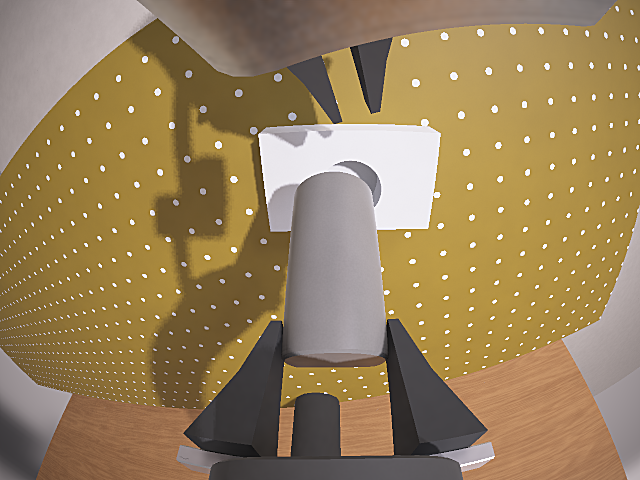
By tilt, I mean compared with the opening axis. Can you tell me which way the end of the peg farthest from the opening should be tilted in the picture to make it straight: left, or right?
Right
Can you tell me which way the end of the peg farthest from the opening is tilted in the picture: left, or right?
Left
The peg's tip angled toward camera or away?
toward
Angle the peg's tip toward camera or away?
away
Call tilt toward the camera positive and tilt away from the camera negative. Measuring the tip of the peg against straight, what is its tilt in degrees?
+23°
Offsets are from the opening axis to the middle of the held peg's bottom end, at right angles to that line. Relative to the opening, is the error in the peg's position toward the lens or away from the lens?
Toward the lens
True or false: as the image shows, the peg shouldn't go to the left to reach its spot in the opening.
True
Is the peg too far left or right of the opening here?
left
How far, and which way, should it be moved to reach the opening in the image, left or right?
10.5 mm right
